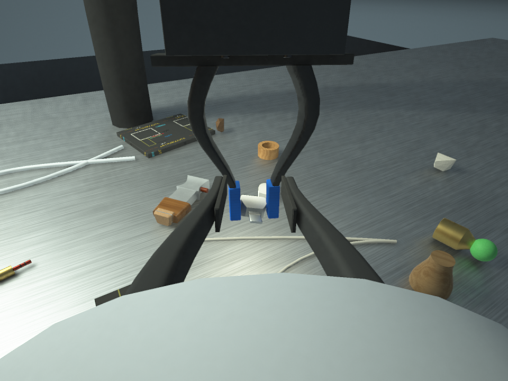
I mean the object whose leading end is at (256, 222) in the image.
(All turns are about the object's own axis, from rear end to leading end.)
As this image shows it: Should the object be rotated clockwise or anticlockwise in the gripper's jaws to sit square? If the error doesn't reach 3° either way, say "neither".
anticlockwise
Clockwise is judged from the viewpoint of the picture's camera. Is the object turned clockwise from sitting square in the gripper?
yes
